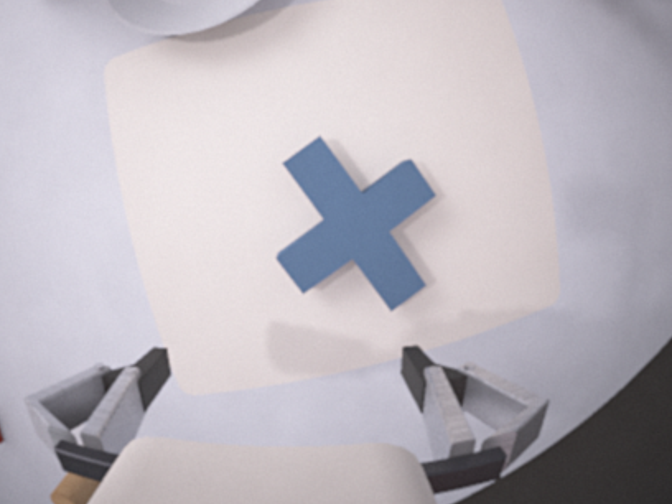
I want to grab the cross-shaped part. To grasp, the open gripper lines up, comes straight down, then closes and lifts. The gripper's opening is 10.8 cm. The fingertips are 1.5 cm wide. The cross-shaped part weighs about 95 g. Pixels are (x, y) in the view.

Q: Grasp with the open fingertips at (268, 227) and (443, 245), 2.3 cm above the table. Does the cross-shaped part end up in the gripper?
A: No.
